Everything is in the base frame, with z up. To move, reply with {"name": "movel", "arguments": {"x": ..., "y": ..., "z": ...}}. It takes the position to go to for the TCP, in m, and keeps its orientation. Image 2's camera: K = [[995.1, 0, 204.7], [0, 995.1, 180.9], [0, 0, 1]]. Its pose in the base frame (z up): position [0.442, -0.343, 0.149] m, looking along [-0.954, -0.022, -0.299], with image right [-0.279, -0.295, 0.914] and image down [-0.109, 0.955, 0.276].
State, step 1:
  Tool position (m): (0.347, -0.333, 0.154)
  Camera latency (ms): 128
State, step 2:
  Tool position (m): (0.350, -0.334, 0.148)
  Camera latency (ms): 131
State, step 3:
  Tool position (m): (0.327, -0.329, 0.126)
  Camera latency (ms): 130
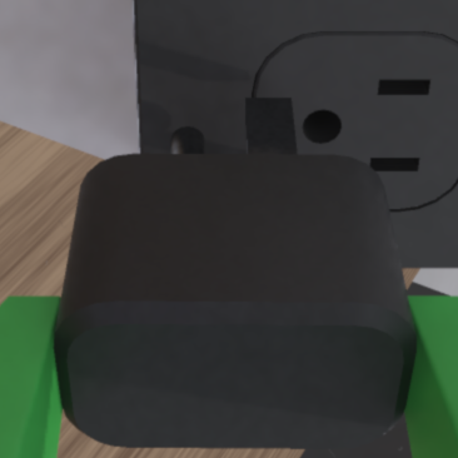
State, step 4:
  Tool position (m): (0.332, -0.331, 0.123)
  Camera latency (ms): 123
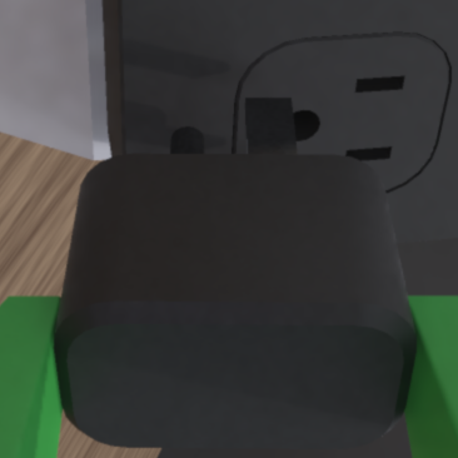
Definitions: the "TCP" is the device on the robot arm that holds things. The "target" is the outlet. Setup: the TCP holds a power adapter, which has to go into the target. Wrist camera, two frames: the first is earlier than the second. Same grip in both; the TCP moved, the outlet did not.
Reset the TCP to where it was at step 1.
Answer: {"name": "movel", "arguments": {"x": 0.347, "y": -0.333, "z": 0.154}}
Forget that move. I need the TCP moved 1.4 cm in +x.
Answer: {"name": "movel", "arguments": {"x": 0.346, "y": -0.331, "z": 0.123}}
